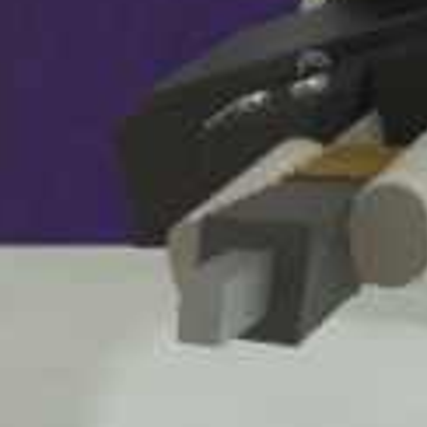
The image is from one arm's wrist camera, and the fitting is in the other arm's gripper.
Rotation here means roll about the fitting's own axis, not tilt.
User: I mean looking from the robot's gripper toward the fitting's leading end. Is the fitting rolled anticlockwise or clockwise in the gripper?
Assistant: Anticlockwise
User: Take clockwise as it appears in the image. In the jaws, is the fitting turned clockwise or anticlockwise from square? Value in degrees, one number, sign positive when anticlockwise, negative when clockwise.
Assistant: -14
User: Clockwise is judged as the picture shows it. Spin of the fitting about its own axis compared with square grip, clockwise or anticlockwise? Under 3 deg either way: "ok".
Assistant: Clockwise
